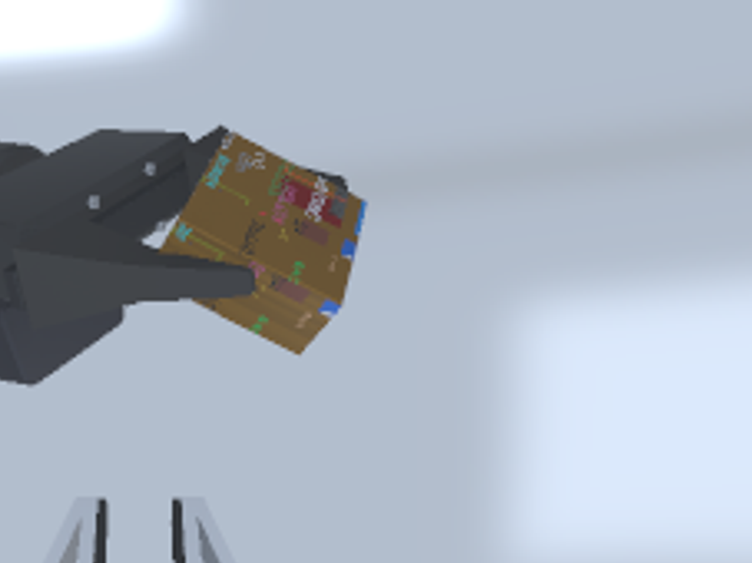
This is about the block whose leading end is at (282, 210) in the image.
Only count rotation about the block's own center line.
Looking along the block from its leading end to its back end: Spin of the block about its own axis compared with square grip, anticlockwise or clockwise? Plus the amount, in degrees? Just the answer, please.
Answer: 17° anticlockwise

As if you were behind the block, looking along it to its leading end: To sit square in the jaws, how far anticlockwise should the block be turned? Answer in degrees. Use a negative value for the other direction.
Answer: 17

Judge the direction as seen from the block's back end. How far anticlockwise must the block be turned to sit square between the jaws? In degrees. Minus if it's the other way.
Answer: 17
